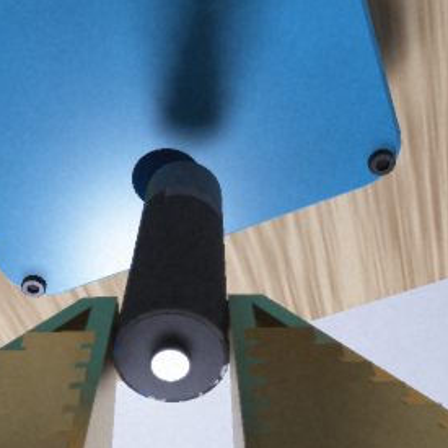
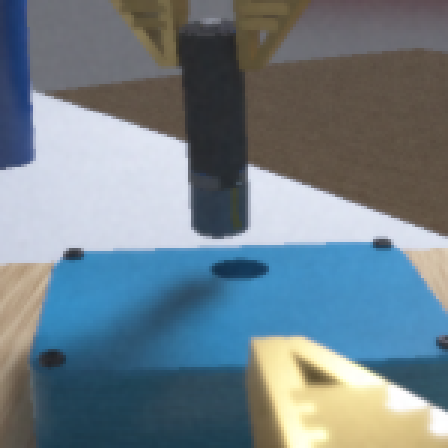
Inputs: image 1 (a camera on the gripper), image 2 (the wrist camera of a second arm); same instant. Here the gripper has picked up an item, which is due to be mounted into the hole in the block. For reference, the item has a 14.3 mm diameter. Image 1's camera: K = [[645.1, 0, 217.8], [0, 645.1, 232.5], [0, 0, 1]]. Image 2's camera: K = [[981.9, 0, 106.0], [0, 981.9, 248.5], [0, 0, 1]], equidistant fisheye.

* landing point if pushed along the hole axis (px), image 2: (221, 272)
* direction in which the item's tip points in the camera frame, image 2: [0.09, 0.88, 0.46]
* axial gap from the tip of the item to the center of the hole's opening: 12.0 mm
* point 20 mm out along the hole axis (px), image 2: (239, 191)
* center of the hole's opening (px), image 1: (167, 180)
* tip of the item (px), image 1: (184, 195)
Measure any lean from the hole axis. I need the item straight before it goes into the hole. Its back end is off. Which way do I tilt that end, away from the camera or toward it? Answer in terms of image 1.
Away from the camera.
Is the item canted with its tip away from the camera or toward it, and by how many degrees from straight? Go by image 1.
Tip away from the camera, 8°
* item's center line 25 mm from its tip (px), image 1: (179, 258)
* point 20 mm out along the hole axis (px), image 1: (164, 235)
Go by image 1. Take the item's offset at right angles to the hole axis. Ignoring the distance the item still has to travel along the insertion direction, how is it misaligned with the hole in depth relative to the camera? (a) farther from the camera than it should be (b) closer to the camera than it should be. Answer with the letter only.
b
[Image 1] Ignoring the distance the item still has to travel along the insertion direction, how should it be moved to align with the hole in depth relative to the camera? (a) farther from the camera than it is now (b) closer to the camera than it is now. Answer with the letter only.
a
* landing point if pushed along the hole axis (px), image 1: (184, 164)
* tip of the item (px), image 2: (220, 226)
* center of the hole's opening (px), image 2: (239, 268)
